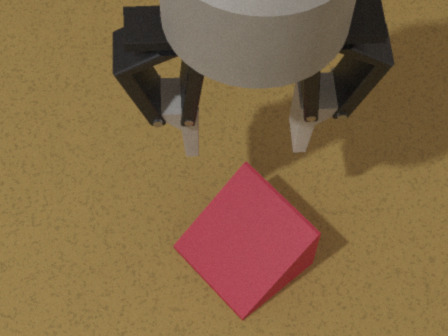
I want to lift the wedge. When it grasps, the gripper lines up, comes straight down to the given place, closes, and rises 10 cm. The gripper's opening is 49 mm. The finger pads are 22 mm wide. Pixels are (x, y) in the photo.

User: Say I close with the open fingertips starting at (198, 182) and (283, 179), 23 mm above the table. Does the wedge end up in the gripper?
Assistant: No
